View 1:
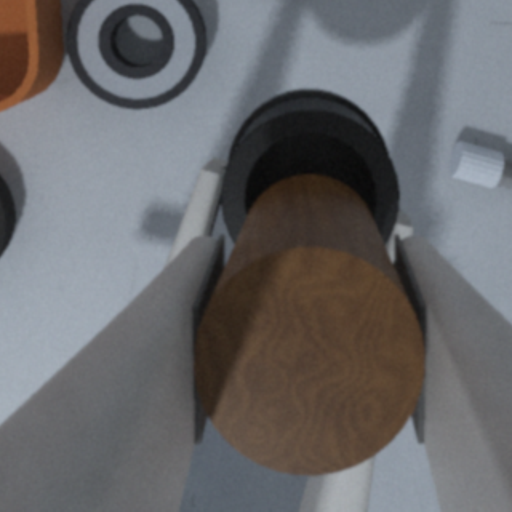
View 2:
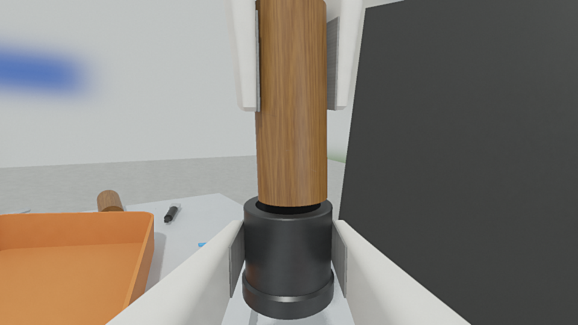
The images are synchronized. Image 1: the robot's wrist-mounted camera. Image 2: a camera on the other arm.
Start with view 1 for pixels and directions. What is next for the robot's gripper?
Tilt the grasped object's back end 3° toward the bottom of the picture, pivoting on its leading end. Move the grasped object 7.2 mm toward the top of the picture. Then push it straight in.
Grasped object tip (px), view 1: (309, 241)
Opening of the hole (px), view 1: (310, 198)
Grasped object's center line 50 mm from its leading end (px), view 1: (309, 320)
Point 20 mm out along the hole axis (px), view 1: (312, 222)
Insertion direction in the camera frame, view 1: [-0.02, -0.08, 1.00]
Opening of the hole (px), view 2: (288, 203)
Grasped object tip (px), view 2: (292, 196)
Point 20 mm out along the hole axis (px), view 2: (288, 153)
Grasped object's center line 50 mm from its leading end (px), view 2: (289, 55)
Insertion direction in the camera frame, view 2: [0.00, 0.98, 0.20]
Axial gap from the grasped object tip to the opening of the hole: 4.8 mm
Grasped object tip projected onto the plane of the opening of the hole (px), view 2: (292, 209)
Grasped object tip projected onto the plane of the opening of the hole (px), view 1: (309, 235)
